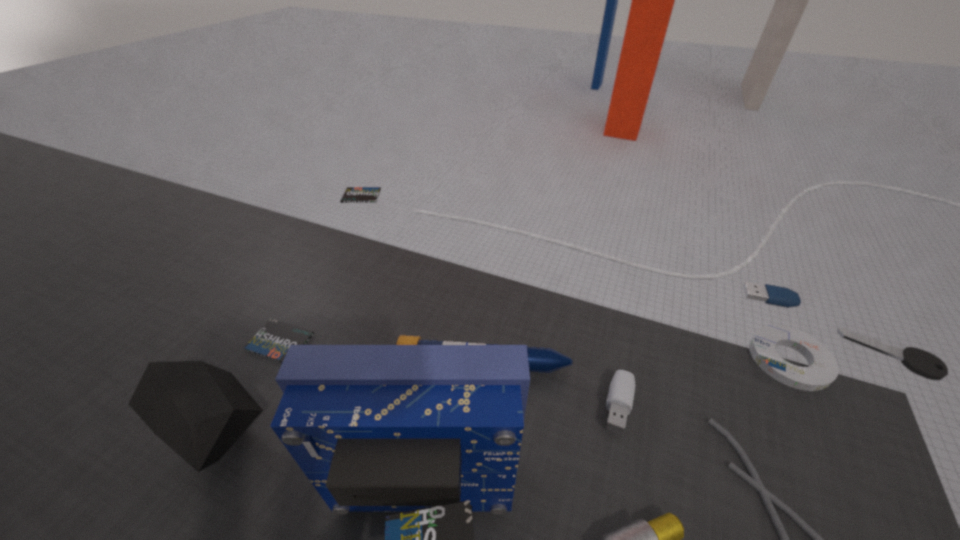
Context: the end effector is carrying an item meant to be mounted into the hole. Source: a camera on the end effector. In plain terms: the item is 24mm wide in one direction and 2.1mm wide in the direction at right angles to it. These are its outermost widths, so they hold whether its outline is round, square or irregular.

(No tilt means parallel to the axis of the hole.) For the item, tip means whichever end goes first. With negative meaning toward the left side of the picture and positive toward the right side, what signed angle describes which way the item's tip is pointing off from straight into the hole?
-9°
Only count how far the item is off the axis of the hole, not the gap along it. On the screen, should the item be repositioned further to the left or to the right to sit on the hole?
It should be repositioned further to the left.
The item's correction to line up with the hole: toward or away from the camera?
Away
